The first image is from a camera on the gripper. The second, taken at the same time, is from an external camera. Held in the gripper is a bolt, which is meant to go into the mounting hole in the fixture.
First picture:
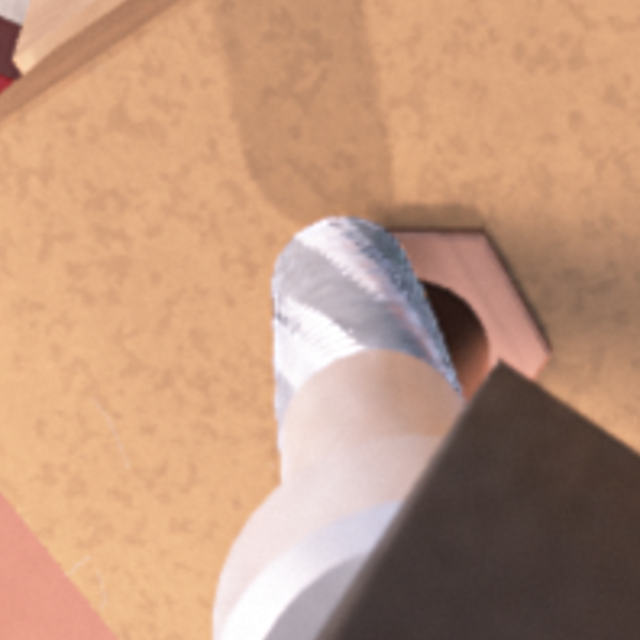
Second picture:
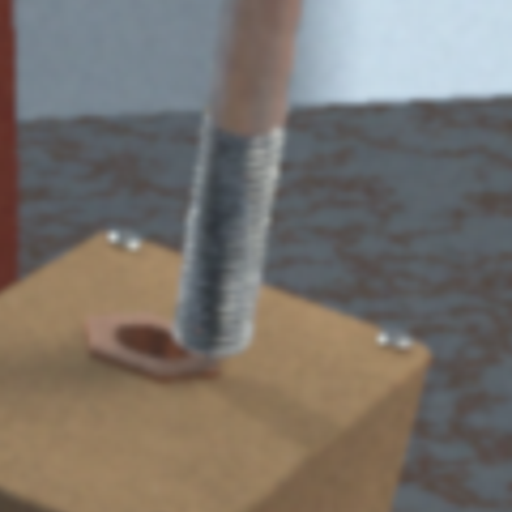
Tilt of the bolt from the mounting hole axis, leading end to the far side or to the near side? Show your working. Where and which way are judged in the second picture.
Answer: If it were straight, the bolt would be seen about 68° from end-on
It's seen about 56° from end-on
Its rear end leans 68 - 56 = 12° to the near side, so its leading end points to the far side
Final answer: far side
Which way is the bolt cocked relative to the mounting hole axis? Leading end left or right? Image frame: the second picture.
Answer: right
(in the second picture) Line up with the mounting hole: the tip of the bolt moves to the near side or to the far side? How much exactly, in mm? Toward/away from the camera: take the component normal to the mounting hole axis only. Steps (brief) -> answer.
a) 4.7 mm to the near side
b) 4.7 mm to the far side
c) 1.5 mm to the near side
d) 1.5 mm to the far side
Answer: The second picture: leading end at (210, 337), mounting hole at (153, 341)
The first picture: leading end at (344, 290), mounting hole at (414, 353)
Let g be the gap along the axis, d the offset away from the second picture's camera, and s the offset to the right in the second picture
s ≈ 8.3 mm
In the second picture it looks 2.6 mm out along the axis: 0.92 g + 0.39 d = 2.6
In the first picture it looks -3.4 mm out along the axis: 0.38 g + 0.83 d - 0.42 s = -3.4
Solving: g = 3.5 mm, d = -1.5 mm
Final answer: d
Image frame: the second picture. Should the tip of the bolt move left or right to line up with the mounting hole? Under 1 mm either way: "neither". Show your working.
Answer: Leading end at (210, 337), mounting hole at (153, 341)
Gap along the axis ≈ 3.5 mm
Pushed straight in, it lands at (206, 358)
Its miss has a component of 54.8 px right
Scale that way ≈ 6.62 px/mm
Offset = 54.8 / 6.62 = 8.3 mm
Final answer: left
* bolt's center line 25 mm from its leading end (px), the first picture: (362, 377)
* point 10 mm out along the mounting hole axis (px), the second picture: (167, 282)
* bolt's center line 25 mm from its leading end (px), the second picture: (232, 198)
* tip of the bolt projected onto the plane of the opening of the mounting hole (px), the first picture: (349, 275)
